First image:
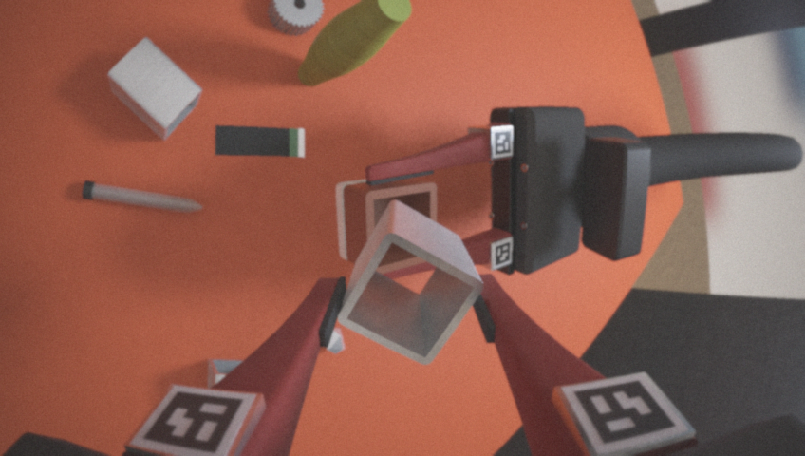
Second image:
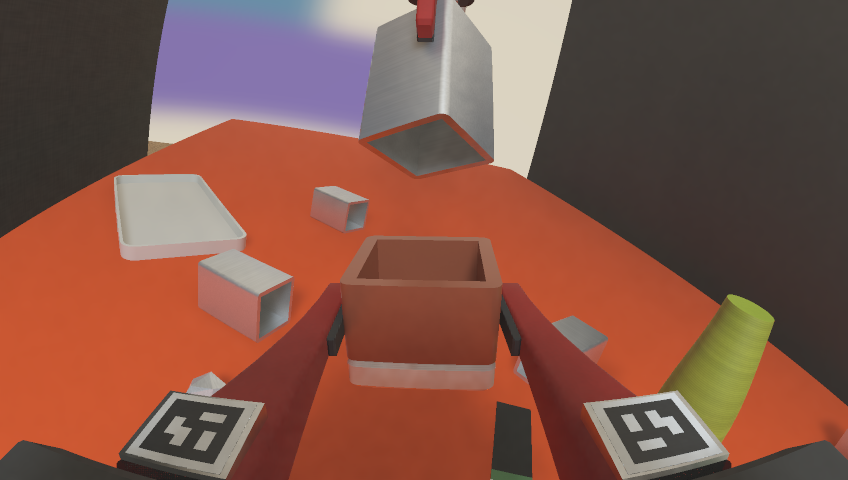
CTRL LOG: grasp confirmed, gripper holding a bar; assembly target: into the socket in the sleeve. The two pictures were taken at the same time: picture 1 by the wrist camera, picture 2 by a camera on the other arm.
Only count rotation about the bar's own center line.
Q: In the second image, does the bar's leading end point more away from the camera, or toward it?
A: toward
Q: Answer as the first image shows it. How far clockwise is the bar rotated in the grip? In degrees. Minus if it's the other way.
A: 31.5
